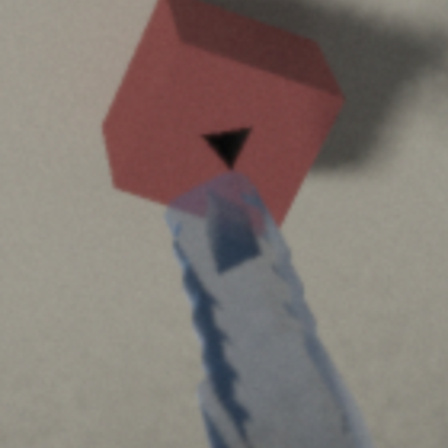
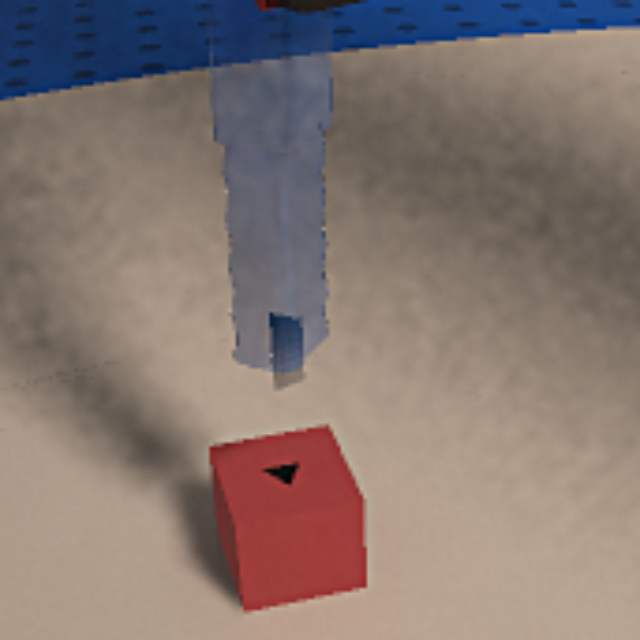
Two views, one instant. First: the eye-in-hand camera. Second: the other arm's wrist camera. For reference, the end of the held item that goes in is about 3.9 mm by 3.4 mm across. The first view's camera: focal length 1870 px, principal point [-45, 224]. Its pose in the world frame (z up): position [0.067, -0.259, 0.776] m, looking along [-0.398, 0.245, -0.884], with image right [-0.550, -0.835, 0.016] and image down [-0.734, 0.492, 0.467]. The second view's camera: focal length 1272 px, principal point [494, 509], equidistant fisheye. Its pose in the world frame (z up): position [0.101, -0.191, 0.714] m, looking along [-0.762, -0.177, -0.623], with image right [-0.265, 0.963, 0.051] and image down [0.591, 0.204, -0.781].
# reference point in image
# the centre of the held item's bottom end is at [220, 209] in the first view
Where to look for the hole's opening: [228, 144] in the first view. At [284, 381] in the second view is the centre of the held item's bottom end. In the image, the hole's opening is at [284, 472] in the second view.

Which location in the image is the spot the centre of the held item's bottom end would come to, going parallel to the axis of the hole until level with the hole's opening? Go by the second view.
[289, 487]

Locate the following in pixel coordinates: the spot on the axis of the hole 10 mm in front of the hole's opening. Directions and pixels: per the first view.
[245, 194]

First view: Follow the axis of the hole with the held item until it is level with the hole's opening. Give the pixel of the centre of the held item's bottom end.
[196, 133]

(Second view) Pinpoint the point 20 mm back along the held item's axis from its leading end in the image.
[276, 217]

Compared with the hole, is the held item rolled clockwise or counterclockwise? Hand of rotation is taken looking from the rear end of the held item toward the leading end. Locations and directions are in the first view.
clockwise

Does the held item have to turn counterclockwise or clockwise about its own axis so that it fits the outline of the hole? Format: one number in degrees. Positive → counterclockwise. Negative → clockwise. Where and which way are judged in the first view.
+39.5

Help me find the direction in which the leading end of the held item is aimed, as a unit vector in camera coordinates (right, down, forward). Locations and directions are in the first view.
[-0.02, -0.47, 0.88]

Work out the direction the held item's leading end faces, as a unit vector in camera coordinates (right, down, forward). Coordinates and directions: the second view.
[-0.05, 0.78, 0.62]

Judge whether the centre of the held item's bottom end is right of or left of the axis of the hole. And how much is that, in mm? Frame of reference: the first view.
2.4 mm left

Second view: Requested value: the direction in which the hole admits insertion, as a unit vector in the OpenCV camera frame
[-0.05, 0.78, 0.62]

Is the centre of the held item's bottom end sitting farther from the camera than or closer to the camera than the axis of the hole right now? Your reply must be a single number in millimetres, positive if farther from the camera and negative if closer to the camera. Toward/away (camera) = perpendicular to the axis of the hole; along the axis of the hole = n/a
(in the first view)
-2.0

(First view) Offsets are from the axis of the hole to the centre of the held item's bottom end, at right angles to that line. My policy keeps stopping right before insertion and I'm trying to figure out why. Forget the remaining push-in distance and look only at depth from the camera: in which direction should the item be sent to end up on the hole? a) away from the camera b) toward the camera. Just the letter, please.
a

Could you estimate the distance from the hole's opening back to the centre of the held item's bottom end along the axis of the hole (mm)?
14.8

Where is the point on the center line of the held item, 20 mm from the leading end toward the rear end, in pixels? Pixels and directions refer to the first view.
[258, 334]

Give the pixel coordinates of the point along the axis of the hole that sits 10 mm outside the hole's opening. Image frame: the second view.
[280, 402]
